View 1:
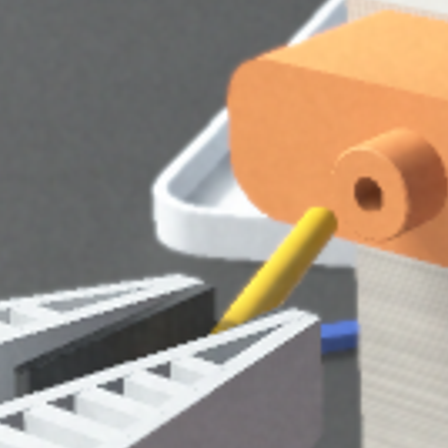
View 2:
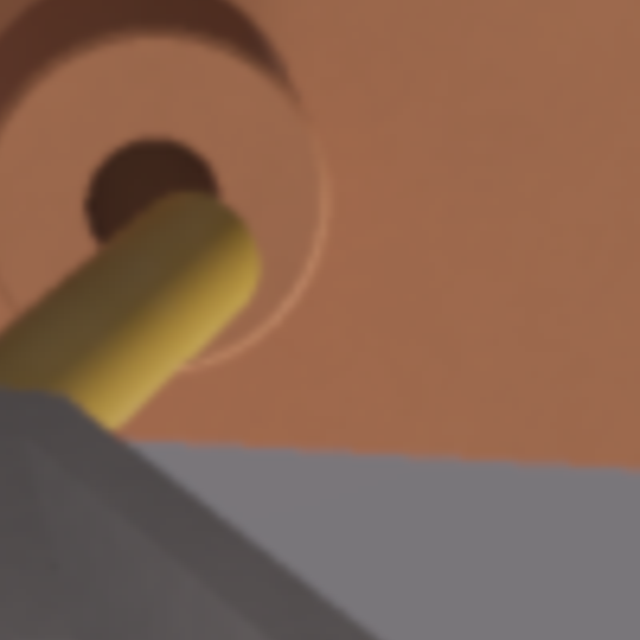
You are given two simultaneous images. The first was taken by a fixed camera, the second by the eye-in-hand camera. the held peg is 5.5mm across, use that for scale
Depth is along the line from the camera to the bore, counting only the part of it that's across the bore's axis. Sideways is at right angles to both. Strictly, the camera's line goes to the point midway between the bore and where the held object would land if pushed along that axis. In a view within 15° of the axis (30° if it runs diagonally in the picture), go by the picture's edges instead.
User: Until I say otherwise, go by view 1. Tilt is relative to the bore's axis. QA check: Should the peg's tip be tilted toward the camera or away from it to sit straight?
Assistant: The tip should be tilted 22° toward the camera.
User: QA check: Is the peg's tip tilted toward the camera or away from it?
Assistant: The tip is tilted 22° away from the camera.
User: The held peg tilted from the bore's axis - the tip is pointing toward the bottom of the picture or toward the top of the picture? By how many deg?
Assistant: 12 deg up
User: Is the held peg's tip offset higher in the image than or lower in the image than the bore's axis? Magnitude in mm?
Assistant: 0.8 mm lower
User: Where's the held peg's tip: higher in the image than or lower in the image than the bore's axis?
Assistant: lower
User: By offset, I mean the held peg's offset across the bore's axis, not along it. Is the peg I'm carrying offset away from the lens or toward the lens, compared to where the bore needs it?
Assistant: It's offset away from the lens.
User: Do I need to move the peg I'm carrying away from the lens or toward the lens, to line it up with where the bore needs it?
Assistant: I need to move it toward the lens.
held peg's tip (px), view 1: x=320, y=223
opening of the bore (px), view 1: x=368, y=195
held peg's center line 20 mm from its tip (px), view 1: x=283, y=272
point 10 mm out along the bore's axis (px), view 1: x=327, y=214
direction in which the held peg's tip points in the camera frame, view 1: [0.21, -0.26, 0.94]
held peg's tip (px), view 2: x=194, y=257
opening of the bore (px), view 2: x=153, y=204
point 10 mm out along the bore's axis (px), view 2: x=177, y=278
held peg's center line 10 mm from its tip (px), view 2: x=113, y=329
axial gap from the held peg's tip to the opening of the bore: 10.9 mm
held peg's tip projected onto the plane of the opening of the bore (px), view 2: x=167, y=177
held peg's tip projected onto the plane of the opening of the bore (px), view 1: x=366, y=201
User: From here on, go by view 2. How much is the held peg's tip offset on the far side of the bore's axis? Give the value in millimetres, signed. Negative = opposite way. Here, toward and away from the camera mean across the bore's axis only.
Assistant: -0.9
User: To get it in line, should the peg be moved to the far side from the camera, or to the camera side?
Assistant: To the far side from the camera, 0.9 mm.
